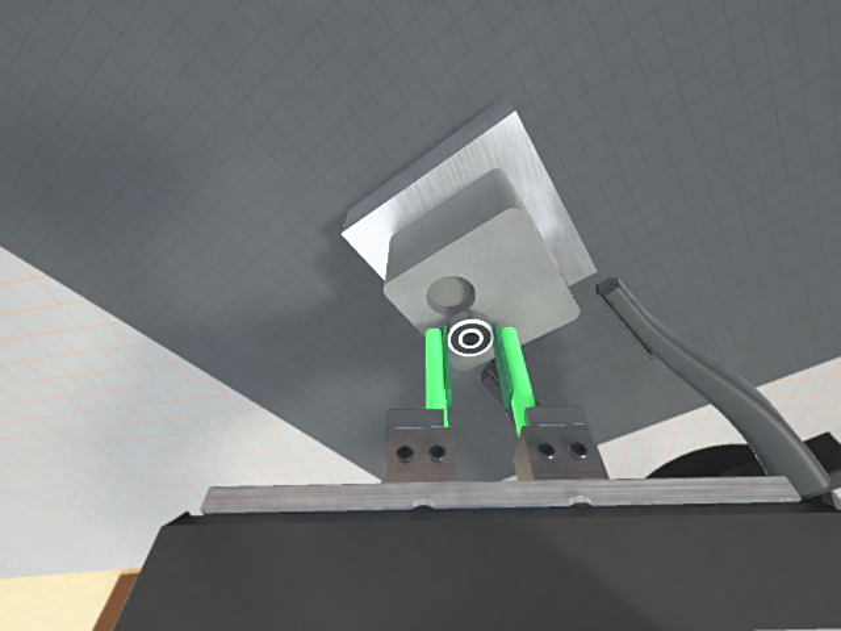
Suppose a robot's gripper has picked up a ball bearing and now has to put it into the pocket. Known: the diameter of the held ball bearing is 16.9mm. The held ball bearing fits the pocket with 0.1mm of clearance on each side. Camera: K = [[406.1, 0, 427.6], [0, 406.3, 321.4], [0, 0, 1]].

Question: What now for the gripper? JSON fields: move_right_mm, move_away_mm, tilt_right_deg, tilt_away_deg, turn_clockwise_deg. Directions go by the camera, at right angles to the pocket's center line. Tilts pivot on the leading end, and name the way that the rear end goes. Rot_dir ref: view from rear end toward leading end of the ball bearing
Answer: {"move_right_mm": -5.0, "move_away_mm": -14.3, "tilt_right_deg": 0, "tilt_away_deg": 3, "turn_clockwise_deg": 0}
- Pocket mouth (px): [451, 296]
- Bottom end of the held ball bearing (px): [469, 329]
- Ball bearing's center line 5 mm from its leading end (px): [470, 338]
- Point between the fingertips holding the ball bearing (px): [469, 334]
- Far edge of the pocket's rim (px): [453, 315]
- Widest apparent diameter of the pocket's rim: 49 px
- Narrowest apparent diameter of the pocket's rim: 39 px
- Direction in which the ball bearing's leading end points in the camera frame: [-0.02, -0.61, 0.79]
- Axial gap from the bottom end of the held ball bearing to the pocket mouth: 2 mm
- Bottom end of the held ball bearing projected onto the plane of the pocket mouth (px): [468, 325]
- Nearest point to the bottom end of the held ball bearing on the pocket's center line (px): [451, 300]
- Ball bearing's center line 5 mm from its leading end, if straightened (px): [470, 338]
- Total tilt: 3 degrees
